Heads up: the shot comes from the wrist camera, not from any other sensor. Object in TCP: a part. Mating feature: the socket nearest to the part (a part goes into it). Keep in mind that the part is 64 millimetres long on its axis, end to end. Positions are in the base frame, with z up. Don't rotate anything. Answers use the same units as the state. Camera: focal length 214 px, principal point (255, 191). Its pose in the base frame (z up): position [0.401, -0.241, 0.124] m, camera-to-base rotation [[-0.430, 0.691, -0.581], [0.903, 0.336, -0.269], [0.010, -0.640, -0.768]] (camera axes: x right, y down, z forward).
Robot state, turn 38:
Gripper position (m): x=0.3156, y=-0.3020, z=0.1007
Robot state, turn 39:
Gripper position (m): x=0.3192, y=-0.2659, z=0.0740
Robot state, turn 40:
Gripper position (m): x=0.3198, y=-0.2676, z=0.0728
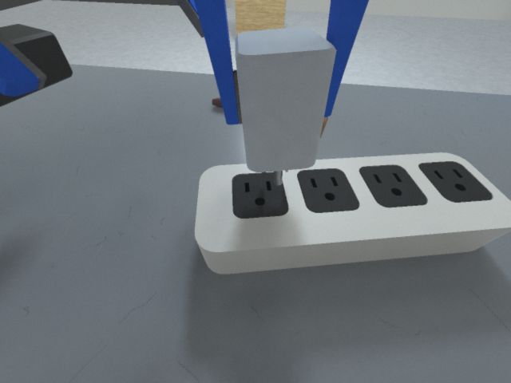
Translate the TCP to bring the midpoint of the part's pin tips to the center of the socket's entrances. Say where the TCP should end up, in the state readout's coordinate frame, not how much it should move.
x=0.3293, y=-0.2737, z=0.0646
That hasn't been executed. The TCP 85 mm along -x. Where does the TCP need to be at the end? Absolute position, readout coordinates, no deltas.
x=0.2348, y=-0.2676, z=0.0728
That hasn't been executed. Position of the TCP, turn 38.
x=0.3156, y=-0.3020, z=0.1007
